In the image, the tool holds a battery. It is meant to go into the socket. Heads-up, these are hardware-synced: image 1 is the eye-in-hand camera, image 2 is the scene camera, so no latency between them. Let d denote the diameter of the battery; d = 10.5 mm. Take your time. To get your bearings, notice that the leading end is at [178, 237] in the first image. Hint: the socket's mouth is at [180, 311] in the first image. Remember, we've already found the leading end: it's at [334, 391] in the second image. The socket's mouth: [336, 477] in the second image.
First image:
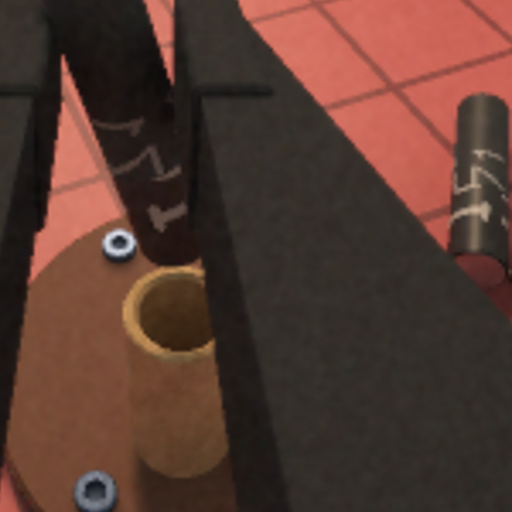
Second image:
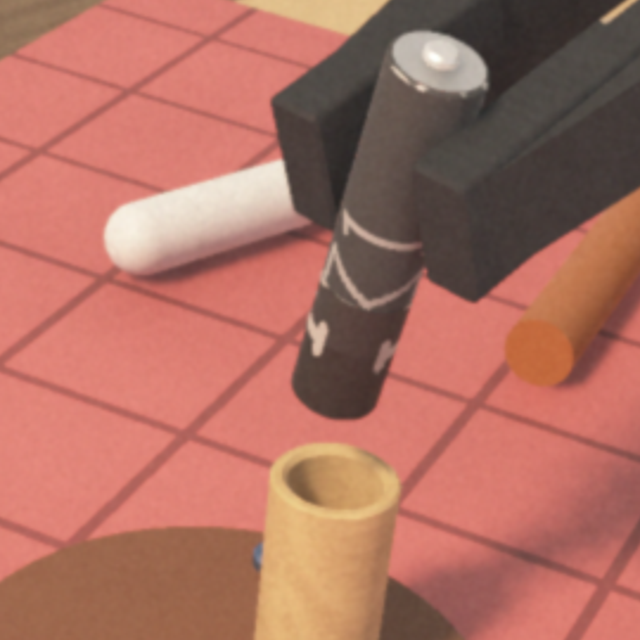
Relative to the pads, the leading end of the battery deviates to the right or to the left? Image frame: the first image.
Right

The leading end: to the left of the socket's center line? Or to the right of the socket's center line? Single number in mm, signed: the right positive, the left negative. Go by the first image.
-0.2

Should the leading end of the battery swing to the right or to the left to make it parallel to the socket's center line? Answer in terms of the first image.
Left

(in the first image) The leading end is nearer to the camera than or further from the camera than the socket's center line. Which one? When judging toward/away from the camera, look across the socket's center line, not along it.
Further

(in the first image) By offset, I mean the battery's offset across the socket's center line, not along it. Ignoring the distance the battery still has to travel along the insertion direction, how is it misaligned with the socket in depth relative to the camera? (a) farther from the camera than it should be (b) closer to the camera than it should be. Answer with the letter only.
a
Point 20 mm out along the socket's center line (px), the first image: [180, 216]
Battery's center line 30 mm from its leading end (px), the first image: [116, 65]
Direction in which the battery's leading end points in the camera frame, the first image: [0.27, 0.76, 0.59]
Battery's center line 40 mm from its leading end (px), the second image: [428, 96]
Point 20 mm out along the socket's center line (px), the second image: [354, 332]
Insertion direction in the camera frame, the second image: [-0.11, 0.74, 0.67]
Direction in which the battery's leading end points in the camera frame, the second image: [-0.24, 0.58, 0.77]
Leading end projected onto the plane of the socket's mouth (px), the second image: [323, 484]
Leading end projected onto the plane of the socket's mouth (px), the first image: [178, 297]

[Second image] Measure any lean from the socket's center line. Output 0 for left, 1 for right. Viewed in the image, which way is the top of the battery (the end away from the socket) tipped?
1

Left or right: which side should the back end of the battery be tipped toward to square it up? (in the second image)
Left
